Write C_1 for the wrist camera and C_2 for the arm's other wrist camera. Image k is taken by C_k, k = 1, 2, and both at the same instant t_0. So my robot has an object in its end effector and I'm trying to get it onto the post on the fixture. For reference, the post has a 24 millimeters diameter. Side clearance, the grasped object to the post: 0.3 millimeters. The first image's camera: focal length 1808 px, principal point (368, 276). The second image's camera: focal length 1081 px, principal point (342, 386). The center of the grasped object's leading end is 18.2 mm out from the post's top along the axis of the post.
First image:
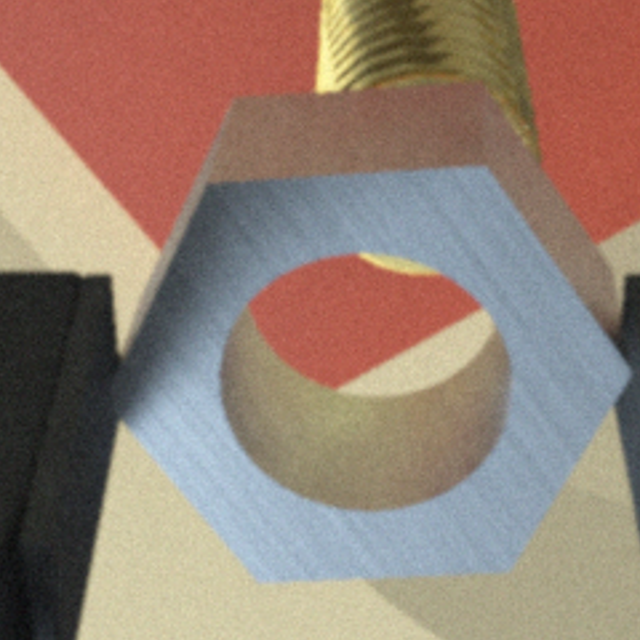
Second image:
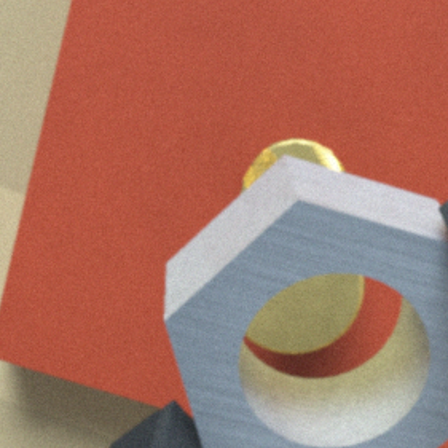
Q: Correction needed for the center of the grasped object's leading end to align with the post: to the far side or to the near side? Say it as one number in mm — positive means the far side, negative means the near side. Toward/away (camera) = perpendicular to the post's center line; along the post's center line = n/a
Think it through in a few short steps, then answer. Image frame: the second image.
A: The second image: leading end at (317, 302), post at (292, 288)
The first image: leading end at (374, 281), post at (427, 181)
Let g be the gap along the axis, d the offset away from the second image's camera, and s the offset to the right in the second image
s ≈ 3.9 mm
In the second image it looks 1.8 mm out along the axis: 0.31 g + 0.95 d - 0.03 s = 1.8
In the first image it looks 9.1 mm out along the axis: 0.49 g - 0.65 d - 0.59 s = 9.1
Solving: g = 18.1 mm, d = -3.9 mm
Answer: 3.9
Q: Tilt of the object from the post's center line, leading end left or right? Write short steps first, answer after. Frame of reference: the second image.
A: Leading end at (317, 302)
20 mm back along its center line: (335, 362)
If it were straight, that would be at (318, 353)
The difference has a component of 16.4 px right
At about 7.85 px/mm, that's 16.4 / 7.85 = 2.1 mm
Its rear end leans asin(2.1 / 20) = 6° that way, so its leading end points left
Answer: left
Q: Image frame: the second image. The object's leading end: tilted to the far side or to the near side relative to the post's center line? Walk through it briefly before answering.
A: If it were straight, the object would be seen about 19° from end-on
It's seen about 23° from end-on
Its rear end leans 23 - 19 = 4° to the far side, so its leading end points to the near side
Answer: near side
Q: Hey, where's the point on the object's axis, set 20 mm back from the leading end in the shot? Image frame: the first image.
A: (365, 384)
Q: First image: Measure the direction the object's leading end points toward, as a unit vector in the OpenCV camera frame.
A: [0.04, -0.43, 0.90]
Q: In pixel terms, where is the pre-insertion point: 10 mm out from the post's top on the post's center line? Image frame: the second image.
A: (291, 308)
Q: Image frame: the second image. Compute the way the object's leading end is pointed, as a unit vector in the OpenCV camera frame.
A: [-0.13, -0.45, 0.88]
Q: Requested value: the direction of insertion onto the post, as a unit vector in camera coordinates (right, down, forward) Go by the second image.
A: [-0.03, -0.39, 0.92]
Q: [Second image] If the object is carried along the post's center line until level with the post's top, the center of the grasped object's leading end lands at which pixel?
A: (317, 265)
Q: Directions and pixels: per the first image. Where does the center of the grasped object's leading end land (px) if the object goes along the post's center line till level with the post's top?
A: (374, 187)
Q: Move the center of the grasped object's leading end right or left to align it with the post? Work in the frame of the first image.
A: right
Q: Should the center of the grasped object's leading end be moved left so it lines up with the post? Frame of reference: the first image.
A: no
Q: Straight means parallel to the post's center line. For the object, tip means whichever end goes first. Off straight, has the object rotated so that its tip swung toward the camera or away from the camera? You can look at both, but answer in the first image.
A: Away from the camera
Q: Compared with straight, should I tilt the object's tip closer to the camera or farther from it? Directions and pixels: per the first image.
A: Closer to the camera.
